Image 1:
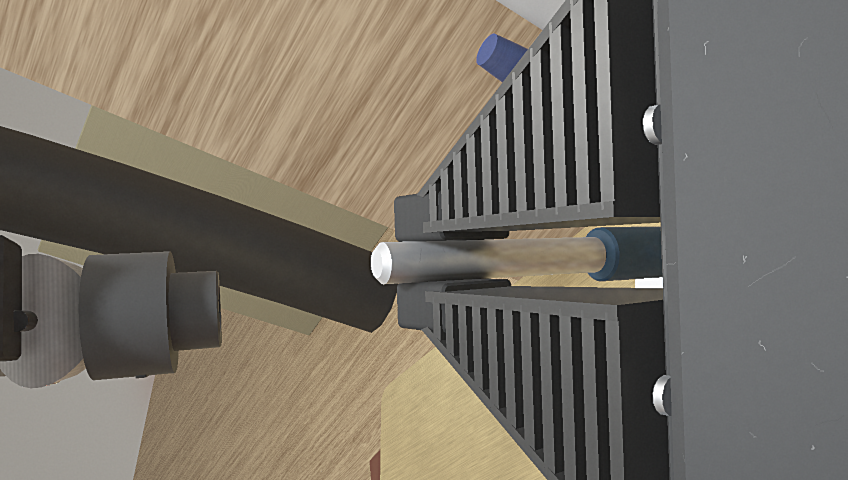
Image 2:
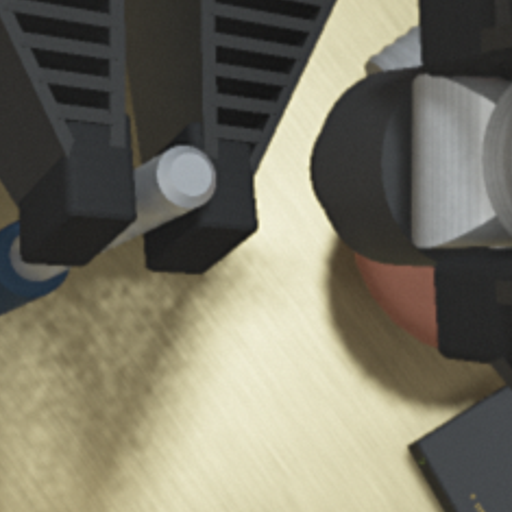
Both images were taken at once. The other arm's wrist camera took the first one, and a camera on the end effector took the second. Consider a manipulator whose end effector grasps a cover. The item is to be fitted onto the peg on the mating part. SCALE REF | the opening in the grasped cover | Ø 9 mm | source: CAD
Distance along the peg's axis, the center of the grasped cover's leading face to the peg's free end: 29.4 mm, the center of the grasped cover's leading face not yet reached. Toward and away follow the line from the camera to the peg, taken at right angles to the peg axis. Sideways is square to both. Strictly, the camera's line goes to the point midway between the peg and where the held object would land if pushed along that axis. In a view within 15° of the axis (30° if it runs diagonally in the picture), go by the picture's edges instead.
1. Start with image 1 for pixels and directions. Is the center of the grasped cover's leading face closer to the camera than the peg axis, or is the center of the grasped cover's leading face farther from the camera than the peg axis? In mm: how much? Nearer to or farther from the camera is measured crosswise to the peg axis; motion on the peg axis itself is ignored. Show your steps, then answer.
Image 1: leading end at (219, 308), peg at (376, 263)
Image 2: leading end at (359, 169), peg at (191, 174)
Let g be the gap along the axis, d the offset away from image 1's camera, and s the offset downward in image 1
s ≈ 7.0 mm
In image 1 it looks 29.3 mm out along the axis: 0.92 g + 0.4 d - 0.01 s = 29.3
In image 2 it looks 8.6 mm across the axis (down is positive): 0.88 d + 0.47 s = 8.6
Solving: g = 29.3 mm, d = 6.0 mm
Answer: Farther, 6.0 mm

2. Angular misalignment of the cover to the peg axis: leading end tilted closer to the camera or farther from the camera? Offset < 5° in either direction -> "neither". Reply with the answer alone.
Closer

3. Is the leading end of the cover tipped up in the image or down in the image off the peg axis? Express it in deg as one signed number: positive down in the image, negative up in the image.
0
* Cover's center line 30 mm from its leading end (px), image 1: (39, 320)
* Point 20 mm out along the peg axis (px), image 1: (276, 267)
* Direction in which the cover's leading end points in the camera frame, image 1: [0.96, -0.05, 0.26]
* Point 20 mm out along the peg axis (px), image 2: (265, 135)
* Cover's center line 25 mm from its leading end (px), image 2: (489, 163)
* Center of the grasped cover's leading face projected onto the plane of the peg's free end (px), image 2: (242, 221)
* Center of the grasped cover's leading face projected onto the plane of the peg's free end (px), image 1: (366, 298)
